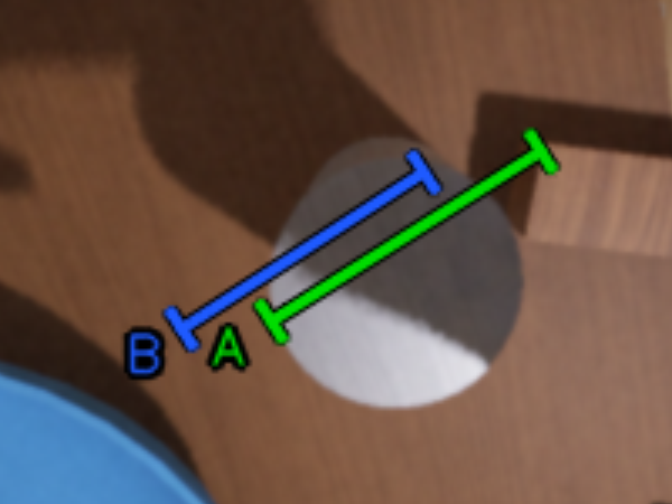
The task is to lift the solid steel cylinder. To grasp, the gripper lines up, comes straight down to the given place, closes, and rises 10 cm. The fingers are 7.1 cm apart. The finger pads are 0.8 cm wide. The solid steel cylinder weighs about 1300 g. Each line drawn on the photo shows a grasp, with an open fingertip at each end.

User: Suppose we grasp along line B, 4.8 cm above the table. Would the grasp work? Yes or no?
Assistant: No
